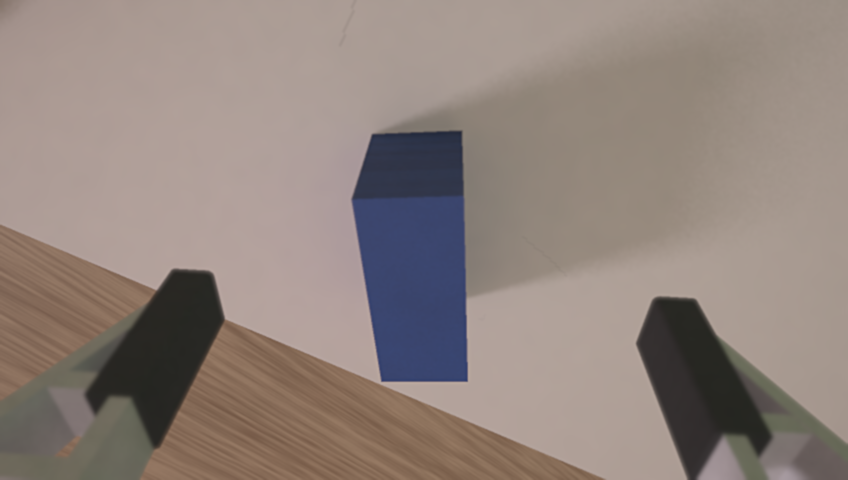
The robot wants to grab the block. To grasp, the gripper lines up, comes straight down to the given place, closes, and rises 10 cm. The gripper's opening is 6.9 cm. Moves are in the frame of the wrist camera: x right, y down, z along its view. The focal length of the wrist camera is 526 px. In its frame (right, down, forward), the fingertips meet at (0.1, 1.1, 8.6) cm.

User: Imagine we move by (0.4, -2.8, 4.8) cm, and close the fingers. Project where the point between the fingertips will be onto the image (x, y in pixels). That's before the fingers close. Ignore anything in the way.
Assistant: (442, 171)

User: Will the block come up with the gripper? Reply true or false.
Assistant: true
